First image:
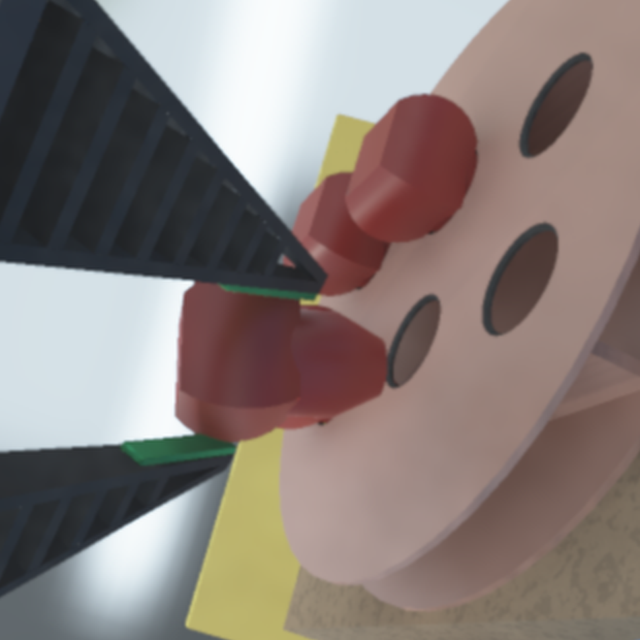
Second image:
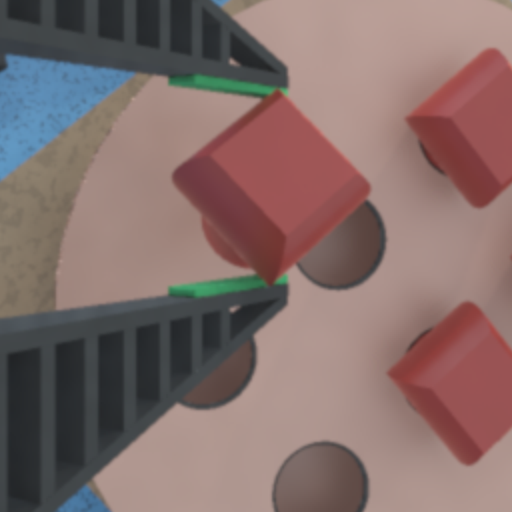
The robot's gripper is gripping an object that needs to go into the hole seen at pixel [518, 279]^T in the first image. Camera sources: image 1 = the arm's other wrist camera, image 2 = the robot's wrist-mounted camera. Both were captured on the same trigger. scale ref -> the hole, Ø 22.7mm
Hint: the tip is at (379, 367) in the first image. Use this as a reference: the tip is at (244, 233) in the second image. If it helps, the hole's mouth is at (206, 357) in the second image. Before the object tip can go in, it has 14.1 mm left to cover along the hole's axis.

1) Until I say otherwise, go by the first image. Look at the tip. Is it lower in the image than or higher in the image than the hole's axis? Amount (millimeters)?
lower, 28.3 mm
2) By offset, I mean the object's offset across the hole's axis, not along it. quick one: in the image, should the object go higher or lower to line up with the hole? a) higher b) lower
a
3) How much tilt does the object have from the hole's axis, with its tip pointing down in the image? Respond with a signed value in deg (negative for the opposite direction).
-20
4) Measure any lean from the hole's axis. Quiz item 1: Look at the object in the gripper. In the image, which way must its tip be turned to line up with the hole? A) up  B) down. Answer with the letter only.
B
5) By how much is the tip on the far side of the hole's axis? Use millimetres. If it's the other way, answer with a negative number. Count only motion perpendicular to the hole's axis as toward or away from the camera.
+11.4
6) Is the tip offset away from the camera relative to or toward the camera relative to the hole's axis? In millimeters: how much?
away, 11.4 mm
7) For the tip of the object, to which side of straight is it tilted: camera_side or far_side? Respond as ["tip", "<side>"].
["tip", "camera_side"]
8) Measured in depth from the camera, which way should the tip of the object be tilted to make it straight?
Away from the camera
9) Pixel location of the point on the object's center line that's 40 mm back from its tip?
(188, 356)
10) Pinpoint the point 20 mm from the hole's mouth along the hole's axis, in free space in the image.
(433, 236)
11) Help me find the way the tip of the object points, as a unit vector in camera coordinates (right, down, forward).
[0.98, 0.06, 0.17]
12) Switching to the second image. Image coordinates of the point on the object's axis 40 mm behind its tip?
(282, 167)
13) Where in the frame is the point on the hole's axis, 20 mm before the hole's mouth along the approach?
(221, 373)
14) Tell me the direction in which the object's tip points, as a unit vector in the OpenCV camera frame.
[-0.24, 0.35, 0.91]
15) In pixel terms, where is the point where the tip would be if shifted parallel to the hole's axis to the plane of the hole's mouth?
(232, 230)
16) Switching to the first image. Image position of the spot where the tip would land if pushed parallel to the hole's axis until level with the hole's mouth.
(435, 392)
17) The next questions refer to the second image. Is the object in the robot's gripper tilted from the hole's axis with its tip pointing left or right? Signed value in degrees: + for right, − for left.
+1
